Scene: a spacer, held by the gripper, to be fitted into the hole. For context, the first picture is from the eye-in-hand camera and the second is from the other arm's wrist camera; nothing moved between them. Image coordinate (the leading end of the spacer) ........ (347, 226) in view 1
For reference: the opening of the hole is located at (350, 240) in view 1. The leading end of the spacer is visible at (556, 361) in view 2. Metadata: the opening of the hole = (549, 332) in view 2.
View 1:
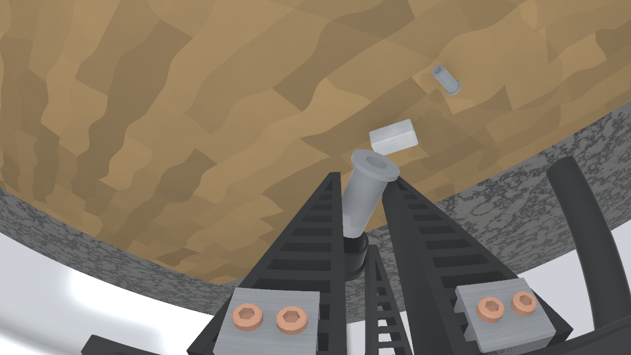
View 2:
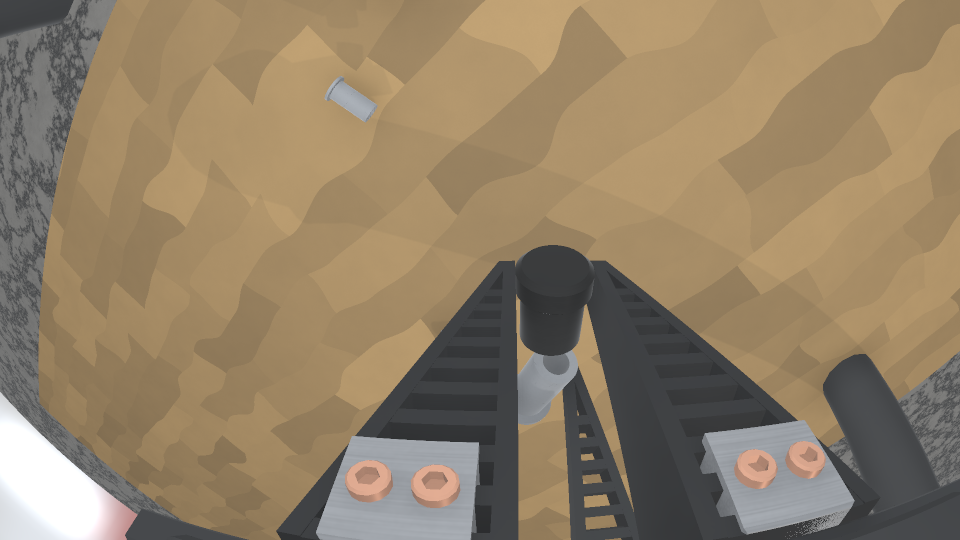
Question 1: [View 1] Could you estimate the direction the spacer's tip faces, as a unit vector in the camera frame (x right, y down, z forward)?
[-0.29, 0.82, 0.49]

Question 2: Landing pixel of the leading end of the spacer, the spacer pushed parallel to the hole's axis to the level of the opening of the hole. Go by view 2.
(559, 334)

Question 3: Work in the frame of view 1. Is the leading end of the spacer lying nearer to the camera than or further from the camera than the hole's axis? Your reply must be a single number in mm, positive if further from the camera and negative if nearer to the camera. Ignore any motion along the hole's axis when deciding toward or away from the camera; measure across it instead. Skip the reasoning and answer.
-1.3

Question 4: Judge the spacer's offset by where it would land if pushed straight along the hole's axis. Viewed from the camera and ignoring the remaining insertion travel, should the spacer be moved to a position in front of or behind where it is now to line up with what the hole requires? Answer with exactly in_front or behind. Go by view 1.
behind

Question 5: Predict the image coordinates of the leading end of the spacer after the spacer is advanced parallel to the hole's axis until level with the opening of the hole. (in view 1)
(344, 241)

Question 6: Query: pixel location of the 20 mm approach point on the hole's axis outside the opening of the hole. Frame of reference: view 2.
(545, 376)

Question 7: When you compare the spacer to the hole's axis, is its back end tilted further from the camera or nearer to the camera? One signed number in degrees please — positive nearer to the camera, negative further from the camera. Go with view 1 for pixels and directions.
-17

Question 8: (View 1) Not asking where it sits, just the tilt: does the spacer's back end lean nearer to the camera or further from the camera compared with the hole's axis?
further

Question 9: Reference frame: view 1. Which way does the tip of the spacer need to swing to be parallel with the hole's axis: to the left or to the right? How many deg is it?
right, 13 deg

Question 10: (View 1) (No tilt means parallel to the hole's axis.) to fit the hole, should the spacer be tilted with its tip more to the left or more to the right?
right

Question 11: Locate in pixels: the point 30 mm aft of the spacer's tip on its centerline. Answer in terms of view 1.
(373, 168)

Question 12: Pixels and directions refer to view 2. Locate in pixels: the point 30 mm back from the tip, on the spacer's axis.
(526, 397)

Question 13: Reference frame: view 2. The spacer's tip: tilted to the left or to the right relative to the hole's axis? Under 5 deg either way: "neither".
right

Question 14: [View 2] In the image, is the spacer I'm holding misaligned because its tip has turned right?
Yes
